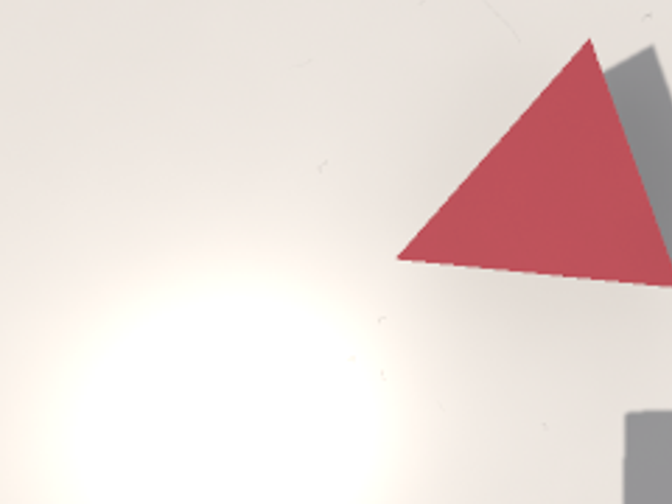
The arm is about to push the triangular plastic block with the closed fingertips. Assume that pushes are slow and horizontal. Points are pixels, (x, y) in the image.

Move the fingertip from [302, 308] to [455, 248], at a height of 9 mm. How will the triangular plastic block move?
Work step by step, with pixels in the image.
In the image, it goes mostly right.
The center of mass is at [554, 205].
The push's line passes through the center of mass.
Pushing right, through the center of mass, slides it with almost no turn.
Answer: It slides along with almost no turn.
